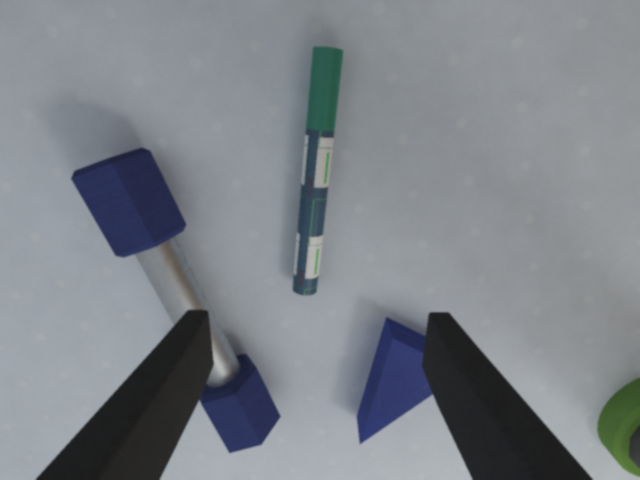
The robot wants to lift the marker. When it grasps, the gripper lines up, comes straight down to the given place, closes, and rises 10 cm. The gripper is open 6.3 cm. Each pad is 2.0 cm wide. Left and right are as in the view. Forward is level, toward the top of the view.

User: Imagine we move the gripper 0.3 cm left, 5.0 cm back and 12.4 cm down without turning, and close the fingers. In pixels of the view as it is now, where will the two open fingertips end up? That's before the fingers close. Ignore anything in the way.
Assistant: (267, 291) and (363, 292)

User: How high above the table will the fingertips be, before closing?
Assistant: 0.6 cm

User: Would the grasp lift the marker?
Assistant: Yes.

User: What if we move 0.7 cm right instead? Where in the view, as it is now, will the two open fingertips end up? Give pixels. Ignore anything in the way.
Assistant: (235, 339) and (449, 341)

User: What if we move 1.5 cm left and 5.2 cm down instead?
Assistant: (210, 266) and (358, 268)

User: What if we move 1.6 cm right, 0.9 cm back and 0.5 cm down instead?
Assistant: (268, 355) and (467, 357)

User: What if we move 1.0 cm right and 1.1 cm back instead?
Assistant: (247, 368) and (454, 370)

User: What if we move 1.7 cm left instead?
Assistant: (154, 338) and (368, 341)

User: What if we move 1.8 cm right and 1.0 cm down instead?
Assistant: (276, 320) and (473, 322)

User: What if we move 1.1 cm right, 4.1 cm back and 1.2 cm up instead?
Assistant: (251, 475) and (459, 477)
